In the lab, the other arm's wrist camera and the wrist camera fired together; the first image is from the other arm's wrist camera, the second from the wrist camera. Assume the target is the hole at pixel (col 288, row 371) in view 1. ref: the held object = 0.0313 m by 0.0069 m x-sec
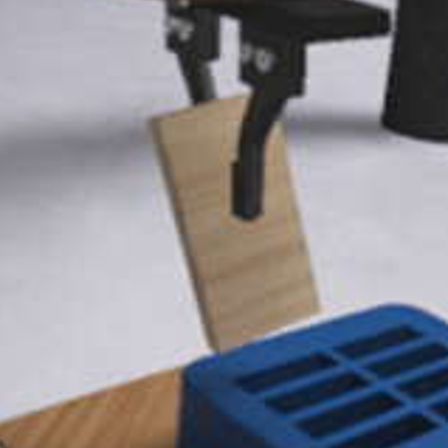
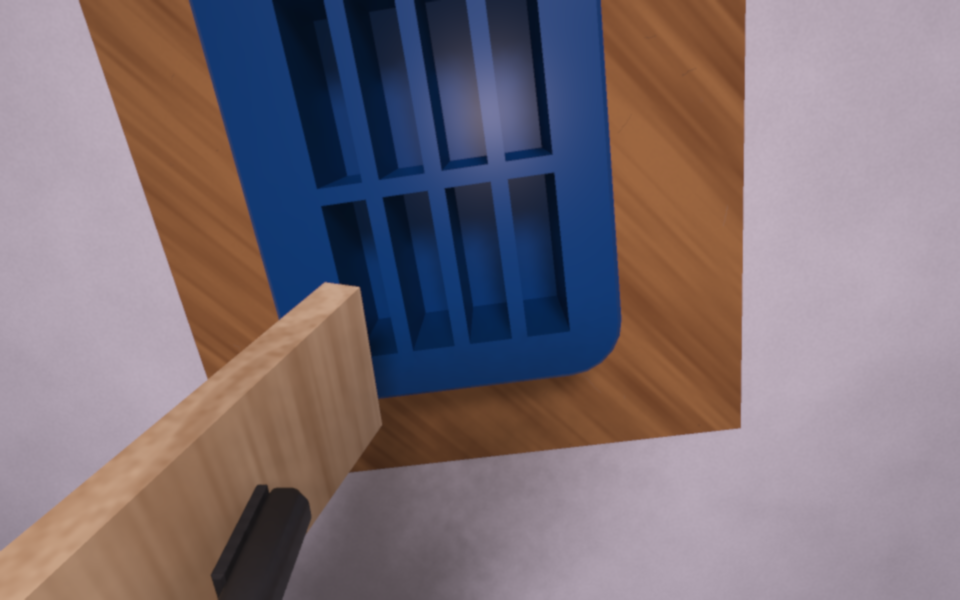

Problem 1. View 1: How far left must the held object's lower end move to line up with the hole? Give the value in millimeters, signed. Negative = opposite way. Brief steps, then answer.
Tip at (266, 330), hole at (288, 371)
Gap along the axis ≈ 15.2 mm
Pushed straight in, it lands at (260, 381)
Its miss has a component of 26.3 px left
Scale that way ≈ 3.7 px/mm
Offset = 26.3 / 3.7 = 7.1 mm
Final answer: -7.1

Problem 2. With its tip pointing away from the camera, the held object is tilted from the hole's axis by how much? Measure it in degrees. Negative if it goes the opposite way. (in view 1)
-8

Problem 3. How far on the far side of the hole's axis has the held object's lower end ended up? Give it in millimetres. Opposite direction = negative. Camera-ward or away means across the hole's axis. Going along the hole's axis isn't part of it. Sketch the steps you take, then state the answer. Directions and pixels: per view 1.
View 1: tip at (266, 330), hole at (288, 371)
View 2: tip at (355, 357), hole at (361, 282)
Let g be the gap along the axis, d the offset away from view 1's camera, and s the offset to the right in view 1
s ≈ -7.1 mm
In view 1 it looks 9.8 mm out along the axis: 0.88 g + 0.48 d + 0.01 s = 9.8
In view 2 it looks 7.5 mm across the axis (right is positive): -1.0 d - 0.05 s = 7.5
Solving: g = 15.1 mm, d = -7.1 mm
Final answer: -7.1

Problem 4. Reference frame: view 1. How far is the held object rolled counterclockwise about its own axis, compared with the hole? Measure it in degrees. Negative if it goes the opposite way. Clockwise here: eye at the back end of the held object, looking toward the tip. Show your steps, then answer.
Across its tip, its midline runs from (214, 351) to (315, 311)
Matched to the hole, that would run from (219, 353) to (310, 310)
So it's rolled about 8° clockwise
Final answer: -8

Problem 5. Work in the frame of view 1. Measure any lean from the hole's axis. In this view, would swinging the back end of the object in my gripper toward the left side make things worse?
Yes

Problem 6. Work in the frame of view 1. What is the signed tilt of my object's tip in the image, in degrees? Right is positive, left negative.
19°
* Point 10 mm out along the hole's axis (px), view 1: (292, 339)
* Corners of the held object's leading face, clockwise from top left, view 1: (208, 349), (308, 309), (322, 312), (220, 354)
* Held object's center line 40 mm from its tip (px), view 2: (198, 535)
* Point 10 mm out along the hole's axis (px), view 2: (349, 298)
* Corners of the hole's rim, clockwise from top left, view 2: (320, 206), (365, 199), (398, 353), (357, 358)
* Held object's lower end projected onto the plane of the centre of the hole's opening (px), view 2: (372, 327)

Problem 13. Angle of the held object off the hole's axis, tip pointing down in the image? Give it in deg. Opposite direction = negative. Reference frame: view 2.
-11

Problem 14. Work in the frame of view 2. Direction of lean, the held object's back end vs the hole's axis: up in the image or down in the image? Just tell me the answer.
Down

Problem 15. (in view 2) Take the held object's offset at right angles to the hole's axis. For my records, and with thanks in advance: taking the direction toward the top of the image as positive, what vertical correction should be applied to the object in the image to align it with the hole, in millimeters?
+10.0 mm
